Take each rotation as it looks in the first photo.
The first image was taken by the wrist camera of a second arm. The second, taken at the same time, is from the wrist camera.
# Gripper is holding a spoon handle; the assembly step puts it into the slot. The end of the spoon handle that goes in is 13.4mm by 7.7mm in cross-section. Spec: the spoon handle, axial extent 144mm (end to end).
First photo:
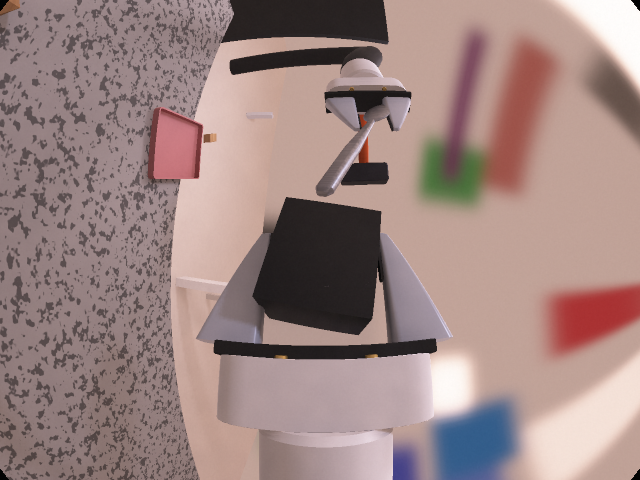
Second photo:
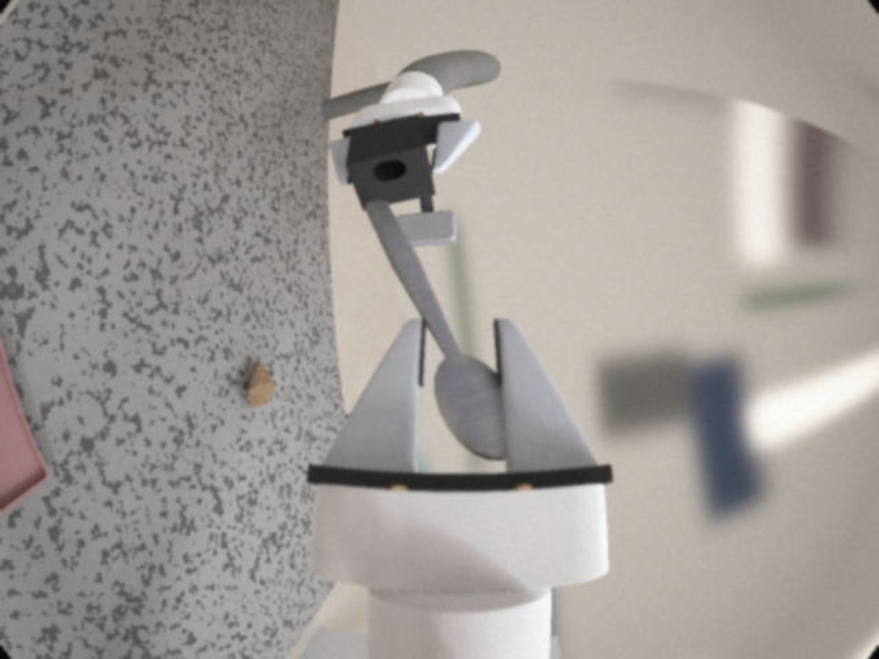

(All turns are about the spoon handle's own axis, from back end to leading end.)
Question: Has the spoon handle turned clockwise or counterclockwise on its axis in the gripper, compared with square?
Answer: counterclockwise
